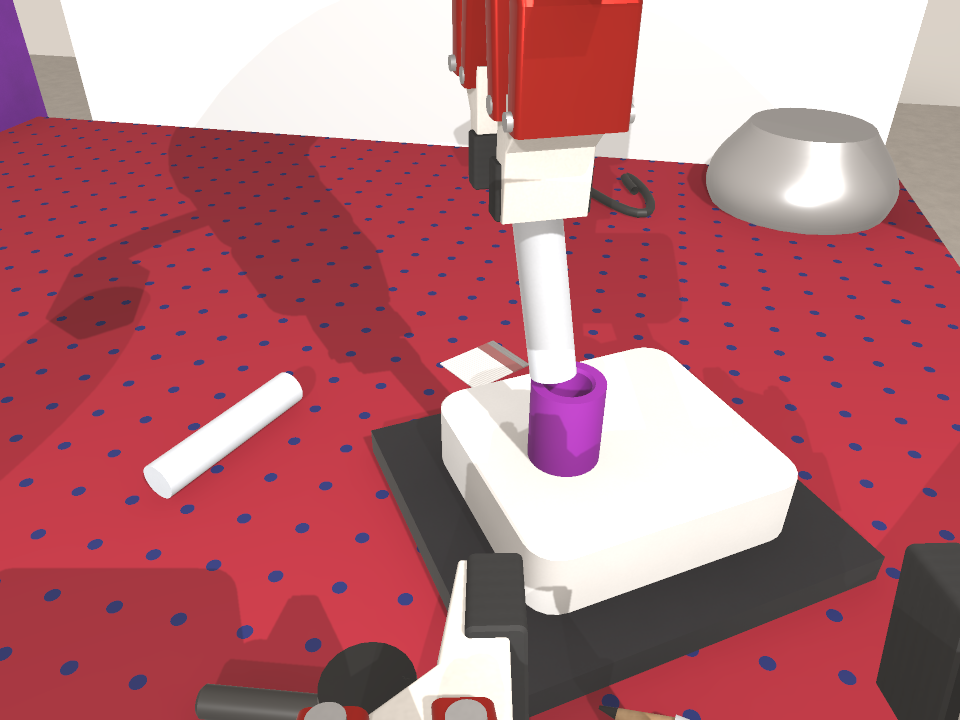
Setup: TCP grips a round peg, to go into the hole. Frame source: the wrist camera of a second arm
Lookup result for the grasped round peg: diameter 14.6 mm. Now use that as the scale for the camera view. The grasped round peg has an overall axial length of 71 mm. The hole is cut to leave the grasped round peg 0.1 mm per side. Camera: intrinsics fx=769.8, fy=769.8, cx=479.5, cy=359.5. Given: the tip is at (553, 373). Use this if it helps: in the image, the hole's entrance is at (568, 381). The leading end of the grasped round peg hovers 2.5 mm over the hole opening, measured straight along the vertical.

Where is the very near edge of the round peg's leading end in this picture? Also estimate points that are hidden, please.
(551, 383)
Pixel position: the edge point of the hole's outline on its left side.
(545, 379)
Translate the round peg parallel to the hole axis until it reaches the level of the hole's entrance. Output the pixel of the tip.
(552, 379)
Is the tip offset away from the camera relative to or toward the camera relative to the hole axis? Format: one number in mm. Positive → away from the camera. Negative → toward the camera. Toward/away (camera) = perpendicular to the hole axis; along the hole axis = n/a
0.1
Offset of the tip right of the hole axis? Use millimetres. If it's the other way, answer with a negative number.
-5.1
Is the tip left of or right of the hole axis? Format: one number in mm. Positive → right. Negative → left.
-5.1
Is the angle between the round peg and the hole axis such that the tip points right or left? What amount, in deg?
Right, 9 degrees
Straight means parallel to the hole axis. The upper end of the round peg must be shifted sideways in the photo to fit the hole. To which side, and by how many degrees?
Right, 9°
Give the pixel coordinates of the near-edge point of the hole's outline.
(568, 395)
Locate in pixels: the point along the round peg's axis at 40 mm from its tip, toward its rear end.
(540, 250)
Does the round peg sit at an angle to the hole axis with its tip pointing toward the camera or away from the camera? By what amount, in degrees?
Toward, 8 degrees
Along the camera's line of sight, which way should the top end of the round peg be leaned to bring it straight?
Toward the camera
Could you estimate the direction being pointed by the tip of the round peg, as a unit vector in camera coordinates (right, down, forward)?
[0.13, 0.91, 0.40]
